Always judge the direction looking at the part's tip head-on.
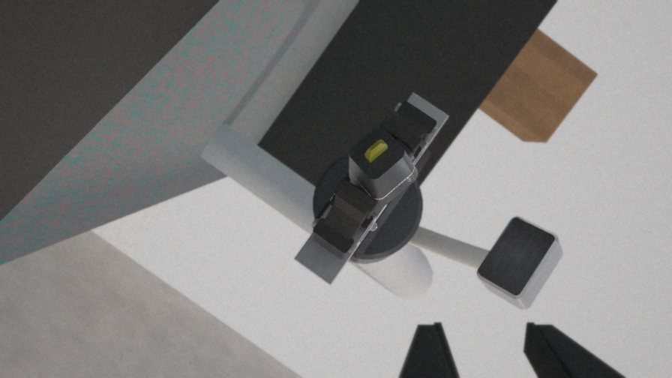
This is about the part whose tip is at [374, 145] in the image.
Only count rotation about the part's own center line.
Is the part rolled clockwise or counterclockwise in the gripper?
clockwise

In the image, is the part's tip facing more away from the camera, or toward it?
toward
